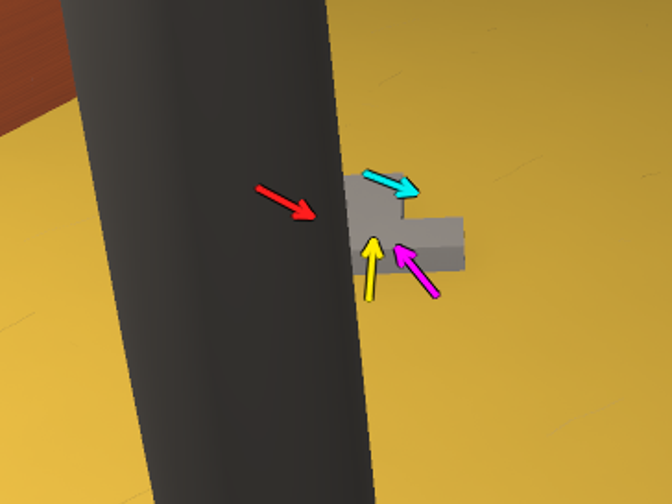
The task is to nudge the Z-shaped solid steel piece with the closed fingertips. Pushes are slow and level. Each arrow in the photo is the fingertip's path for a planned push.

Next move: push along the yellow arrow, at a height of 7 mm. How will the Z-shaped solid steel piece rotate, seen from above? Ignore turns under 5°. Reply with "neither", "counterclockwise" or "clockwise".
neither

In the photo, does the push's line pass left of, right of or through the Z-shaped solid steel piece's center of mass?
Through it

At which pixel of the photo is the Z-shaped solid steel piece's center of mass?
(375, 221)

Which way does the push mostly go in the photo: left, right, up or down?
up
